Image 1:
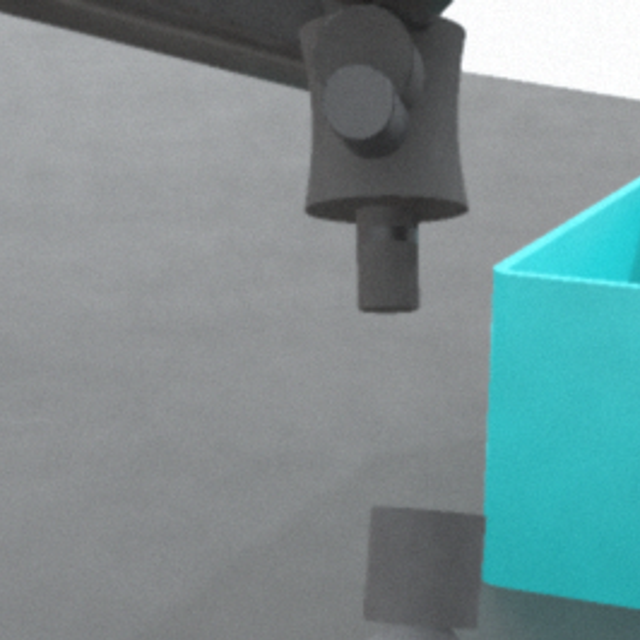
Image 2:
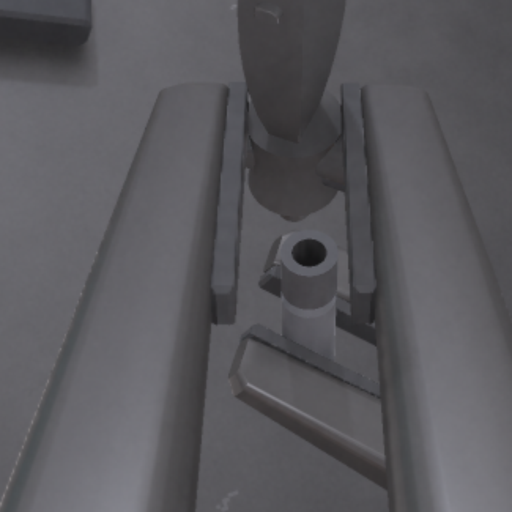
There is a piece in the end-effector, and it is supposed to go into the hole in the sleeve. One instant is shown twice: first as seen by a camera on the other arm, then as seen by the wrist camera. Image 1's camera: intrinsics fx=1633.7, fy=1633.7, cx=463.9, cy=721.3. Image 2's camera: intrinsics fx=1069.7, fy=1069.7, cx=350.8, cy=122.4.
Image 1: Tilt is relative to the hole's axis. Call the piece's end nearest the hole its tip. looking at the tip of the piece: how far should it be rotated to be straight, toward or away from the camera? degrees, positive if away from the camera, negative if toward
-2°

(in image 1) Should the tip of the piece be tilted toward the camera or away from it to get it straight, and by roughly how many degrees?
Toward the camera, 2°
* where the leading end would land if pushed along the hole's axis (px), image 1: (373, 507)
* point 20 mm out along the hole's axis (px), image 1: (457, 167)
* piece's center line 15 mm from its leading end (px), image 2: (294, 122)
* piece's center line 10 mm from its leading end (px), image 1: (385, 135)

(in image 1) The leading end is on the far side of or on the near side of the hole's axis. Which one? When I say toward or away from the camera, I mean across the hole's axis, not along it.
far side

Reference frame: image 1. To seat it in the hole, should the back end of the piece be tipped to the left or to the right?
right
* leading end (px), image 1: (388, 310)
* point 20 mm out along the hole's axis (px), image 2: (310, 135)

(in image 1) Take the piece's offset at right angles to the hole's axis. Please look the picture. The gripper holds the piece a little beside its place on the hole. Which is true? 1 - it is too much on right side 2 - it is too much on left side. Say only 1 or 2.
2

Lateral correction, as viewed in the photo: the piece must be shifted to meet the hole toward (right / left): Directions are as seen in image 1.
Right
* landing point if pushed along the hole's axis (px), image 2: (294, 273)
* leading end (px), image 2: (294, 208)
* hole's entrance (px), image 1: (429, 511)
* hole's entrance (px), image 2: (309, 252)
